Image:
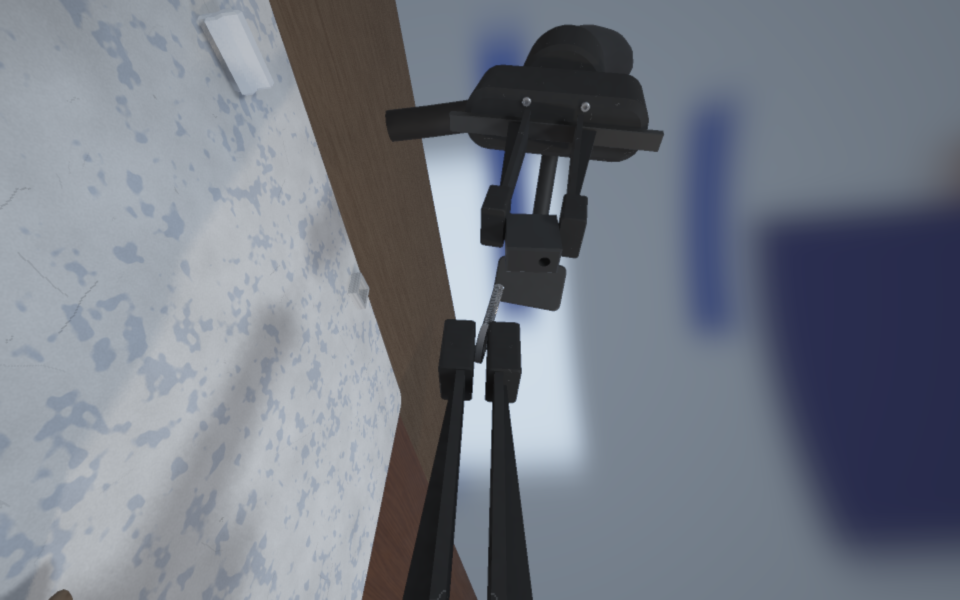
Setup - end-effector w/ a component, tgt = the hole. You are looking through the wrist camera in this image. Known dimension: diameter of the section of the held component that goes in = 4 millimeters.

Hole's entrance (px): (544, 261)
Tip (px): (498, 287)
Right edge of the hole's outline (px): (550, 261)
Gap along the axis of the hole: 8.2 mm
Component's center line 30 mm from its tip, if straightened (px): (498, 349)
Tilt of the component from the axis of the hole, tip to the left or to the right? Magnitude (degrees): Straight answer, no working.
Right, 11°
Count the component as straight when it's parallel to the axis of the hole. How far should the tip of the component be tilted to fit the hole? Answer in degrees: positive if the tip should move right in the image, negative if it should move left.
-11°
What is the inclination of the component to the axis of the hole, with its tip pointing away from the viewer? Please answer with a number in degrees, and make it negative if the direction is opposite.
+1
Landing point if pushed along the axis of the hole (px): (499, 272)
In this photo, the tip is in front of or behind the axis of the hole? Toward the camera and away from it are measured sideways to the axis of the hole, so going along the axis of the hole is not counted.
Behind
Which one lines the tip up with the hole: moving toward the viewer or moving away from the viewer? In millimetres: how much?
Toward, 4.5 mm
